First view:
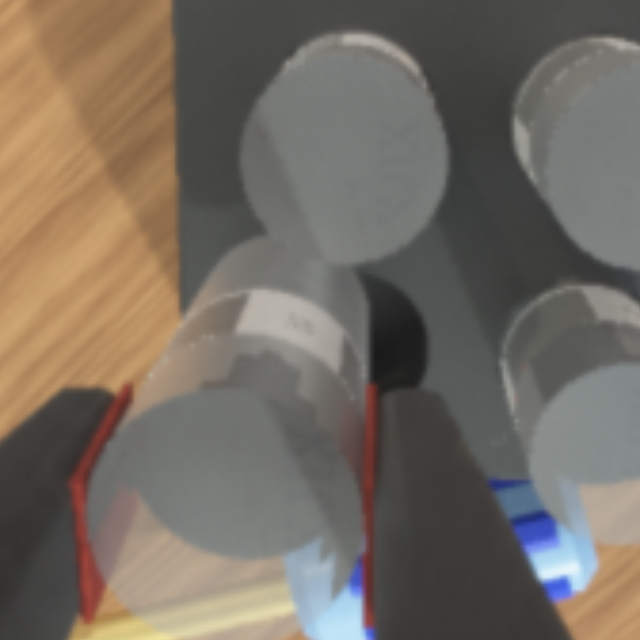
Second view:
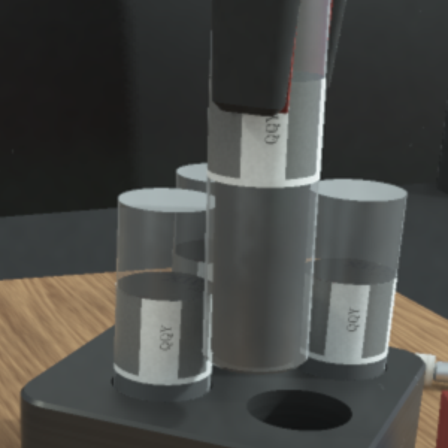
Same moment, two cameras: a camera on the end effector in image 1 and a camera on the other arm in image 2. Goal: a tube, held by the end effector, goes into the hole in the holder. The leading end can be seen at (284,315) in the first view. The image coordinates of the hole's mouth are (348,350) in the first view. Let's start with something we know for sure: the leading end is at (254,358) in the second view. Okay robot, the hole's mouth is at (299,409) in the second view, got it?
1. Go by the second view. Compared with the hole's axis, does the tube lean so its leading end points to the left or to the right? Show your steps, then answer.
Leading end at (254,358)
30 mm back along its center line: (261,215)
If it were straight, that would be at (266,215)
The difference has a component of 4.8 px to the left
At about 5.07 px/mm, that's 4.8 / 5.07 = 0.9 mm
Its back end leans asin(0.9 / 30) = 2° that way, so its leading end points to the right
So: right

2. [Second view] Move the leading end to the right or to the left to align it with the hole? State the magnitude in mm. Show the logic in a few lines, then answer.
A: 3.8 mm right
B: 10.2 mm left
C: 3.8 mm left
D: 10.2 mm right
Leading end at (254,358), hole at (299,409)
Gap along the axis ≈ 13.0 mm
Pushed straight in, it lands at (250,415)
Its miss has a component of 47.9 px to the left
Scale that way ≈ 4.69 px/mm
Offset = 47.9 / 4.69 = 10.2 mm
So: D

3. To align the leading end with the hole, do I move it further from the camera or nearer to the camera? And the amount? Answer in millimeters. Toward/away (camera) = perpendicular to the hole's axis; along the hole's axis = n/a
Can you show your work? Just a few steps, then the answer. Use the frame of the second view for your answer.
The second view: leading end at (254,358), hole at (299,409)
The first view: leading end at (284,315), hole at (348,350)
Let g be the gap along the axis, d the offset away from the second view's camera, and s the offset to the right in the second view
s ≈ -10.2 mm
In the second view it looks 9.8 mm out along the axis: 0.92 g + 0.38 d + 0.01 s = 9.8
In the first view it looks -8.6 mm across the axis (right is positive): 0.94 d + 0.34 s = -8.6
Solving: g = 13.0 mm, d = -5.5 mm
So: 5.5 mm further
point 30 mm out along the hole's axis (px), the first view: (343,418)
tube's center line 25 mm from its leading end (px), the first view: (270,363)
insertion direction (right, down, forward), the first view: [0.01, -0.33, 0.94]
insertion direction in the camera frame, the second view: [-0.04, 0.91, 0.41]
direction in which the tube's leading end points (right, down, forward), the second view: [-0.01, 0.92, 0.40]
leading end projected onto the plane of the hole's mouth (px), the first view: (290,292)
